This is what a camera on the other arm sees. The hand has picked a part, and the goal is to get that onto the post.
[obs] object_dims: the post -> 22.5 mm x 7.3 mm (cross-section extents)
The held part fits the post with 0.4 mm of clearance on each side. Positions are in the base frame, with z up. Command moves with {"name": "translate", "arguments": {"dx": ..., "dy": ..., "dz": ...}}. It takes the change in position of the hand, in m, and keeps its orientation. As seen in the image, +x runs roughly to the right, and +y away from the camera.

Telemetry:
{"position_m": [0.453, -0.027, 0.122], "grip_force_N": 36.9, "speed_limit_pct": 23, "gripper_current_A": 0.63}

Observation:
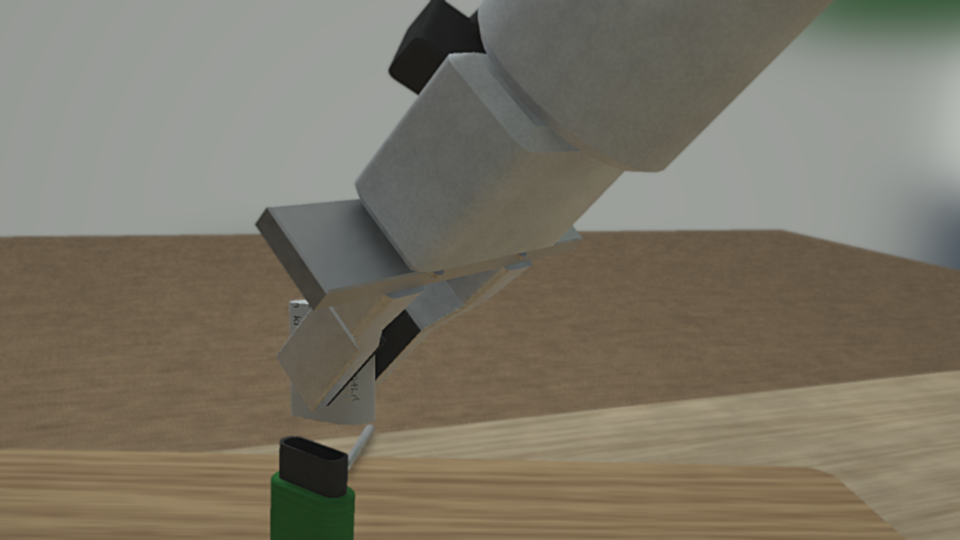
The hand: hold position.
{"name": "translate", "arguments": {"dx": 0.000, "dy": 0.000, "dz": 0.000}}
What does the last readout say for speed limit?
23%
